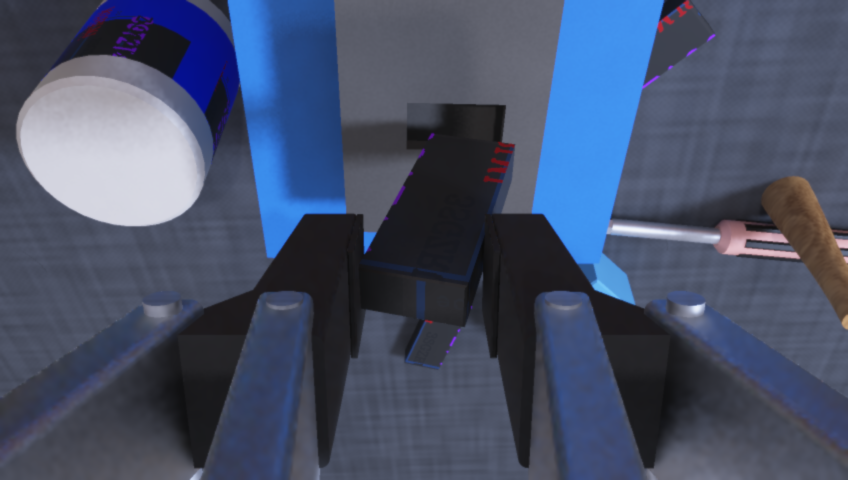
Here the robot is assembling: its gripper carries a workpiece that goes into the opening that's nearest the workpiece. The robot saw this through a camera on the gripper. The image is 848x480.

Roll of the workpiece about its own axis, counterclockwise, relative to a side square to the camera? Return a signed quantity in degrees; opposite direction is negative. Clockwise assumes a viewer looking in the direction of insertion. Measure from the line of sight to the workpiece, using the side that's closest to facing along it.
18
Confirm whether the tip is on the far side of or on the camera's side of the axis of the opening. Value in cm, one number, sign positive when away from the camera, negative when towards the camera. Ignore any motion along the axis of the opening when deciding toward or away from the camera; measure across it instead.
0.1
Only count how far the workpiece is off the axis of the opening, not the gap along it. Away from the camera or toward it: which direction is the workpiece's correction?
Toward the camera.
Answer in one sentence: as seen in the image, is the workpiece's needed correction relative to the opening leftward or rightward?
Its needed correction is leftward.
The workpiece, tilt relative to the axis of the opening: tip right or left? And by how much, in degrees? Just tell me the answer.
right, 14 degrees
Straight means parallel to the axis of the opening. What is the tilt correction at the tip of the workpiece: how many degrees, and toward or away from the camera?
8° toward the camera
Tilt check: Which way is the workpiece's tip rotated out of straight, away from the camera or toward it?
The tip is rotated 8° away from the camera.
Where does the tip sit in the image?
(472, 155)
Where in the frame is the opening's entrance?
(455, 127)
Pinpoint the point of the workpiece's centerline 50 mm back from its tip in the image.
(414, 289)
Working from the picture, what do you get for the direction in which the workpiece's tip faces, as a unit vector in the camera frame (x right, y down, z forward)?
[0.25, -0.55, 0.80]
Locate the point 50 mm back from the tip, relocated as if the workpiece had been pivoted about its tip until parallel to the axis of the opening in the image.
(486, 321)
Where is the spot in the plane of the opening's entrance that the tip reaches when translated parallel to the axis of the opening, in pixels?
(470, 131)
